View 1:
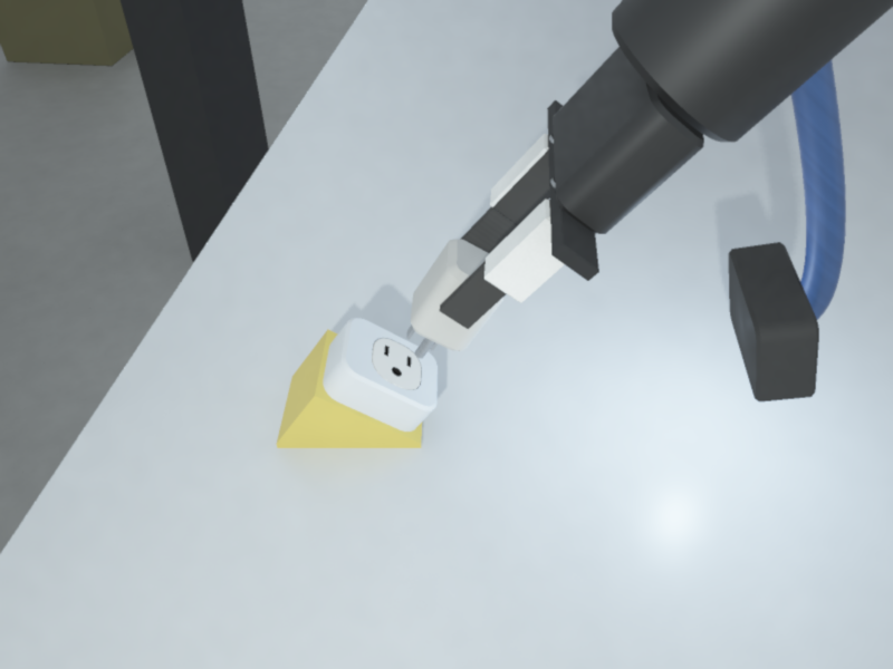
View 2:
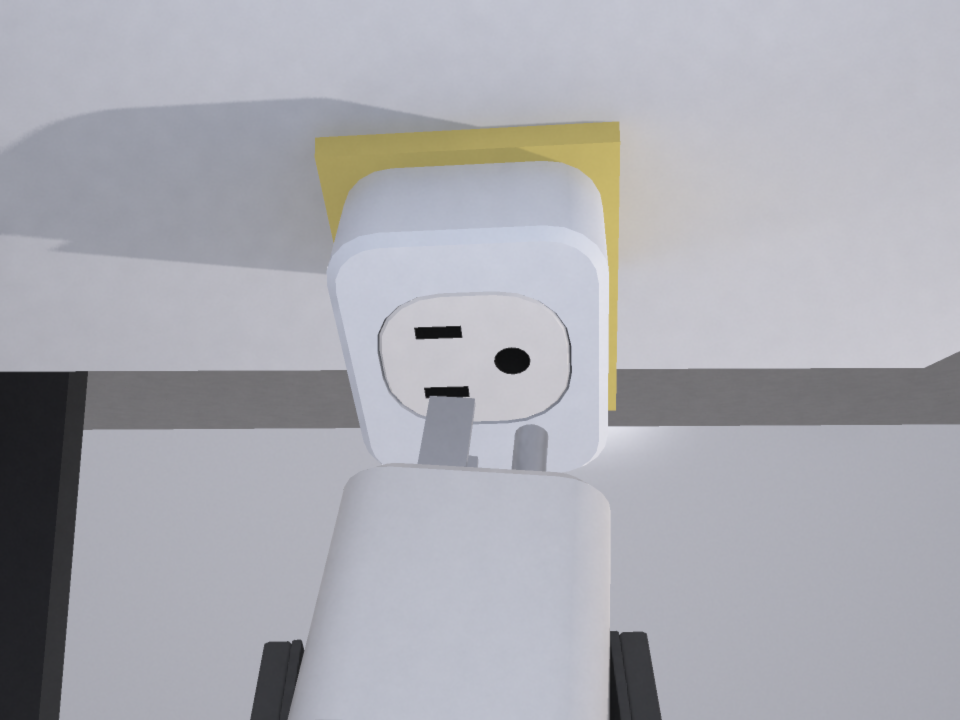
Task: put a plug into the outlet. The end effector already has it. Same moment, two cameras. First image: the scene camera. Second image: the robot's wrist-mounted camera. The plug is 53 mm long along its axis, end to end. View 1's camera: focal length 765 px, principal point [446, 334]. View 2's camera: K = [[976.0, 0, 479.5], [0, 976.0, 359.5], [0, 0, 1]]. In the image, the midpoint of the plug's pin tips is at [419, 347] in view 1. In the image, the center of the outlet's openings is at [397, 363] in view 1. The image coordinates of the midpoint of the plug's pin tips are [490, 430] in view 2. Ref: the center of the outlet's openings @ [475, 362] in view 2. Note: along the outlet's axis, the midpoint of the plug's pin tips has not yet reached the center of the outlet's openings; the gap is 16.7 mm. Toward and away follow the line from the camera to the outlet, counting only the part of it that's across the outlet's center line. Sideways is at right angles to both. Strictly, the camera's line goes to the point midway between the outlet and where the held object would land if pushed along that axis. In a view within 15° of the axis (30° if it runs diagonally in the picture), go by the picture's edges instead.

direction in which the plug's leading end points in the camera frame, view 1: [-0.51, 0.69, 0.51]

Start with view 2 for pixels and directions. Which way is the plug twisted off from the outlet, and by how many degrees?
Clockwise, 3°

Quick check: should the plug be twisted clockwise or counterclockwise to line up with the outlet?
counterclockwise
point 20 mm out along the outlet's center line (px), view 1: [419, 337]

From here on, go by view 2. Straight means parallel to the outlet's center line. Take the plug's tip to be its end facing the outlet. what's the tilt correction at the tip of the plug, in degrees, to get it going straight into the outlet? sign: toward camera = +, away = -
-4°
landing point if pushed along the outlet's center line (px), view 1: [400, 369]

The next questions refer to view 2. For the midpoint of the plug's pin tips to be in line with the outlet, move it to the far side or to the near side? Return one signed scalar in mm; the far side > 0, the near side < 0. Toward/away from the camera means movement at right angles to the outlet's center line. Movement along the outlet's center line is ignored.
+2.2

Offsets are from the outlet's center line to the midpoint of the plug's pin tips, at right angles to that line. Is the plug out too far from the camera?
No
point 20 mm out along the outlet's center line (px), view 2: [468, 456]

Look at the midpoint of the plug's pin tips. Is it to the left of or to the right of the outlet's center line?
right
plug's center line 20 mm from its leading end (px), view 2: [476, 548]
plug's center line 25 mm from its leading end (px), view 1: [446, 310]
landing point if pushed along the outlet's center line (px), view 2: [494, 352]

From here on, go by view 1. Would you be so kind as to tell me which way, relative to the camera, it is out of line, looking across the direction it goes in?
Toward the camera

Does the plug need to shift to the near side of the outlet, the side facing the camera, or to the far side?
far
